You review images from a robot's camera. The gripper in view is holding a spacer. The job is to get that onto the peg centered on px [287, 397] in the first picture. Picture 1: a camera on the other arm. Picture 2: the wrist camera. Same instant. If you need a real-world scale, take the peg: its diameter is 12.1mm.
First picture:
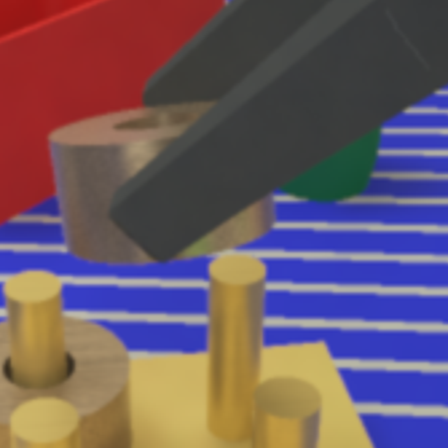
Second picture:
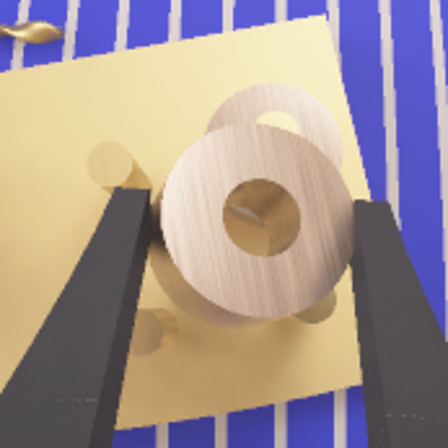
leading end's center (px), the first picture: x=170, y=232
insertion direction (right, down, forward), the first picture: [0.04, 0.86, 0.51]
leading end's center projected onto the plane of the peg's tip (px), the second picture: x=236, y=247
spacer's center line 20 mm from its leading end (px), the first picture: x=156, y=129
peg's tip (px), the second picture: x=138, y=332
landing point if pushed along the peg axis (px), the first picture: x=170, y=317
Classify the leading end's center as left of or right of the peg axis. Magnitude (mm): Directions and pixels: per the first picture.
left, 22.4 mm
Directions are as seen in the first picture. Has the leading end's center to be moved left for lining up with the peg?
no
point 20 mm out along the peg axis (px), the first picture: x=293, y=304
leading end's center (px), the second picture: x=234, y=240
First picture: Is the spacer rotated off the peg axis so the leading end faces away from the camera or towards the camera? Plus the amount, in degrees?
towards, 15°
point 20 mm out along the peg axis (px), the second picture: x=126, y=335
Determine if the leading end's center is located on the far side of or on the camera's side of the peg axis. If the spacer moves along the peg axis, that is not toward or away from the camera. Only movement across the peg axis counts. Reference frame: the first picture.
far side
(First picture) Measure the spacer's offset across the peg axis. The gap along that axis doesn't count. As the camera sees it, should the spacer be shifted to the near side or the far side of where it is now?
the near side
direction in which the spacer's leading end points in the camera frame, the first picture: [0.14, 0.96, 0.25]
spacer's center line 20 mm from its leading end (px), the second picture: x=260, y=219
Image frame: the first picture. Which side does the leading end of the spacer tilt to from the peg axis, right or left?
right
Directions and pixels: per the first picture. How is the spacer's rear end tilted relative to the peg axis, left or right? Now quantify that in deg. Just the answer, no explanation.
left, 8°
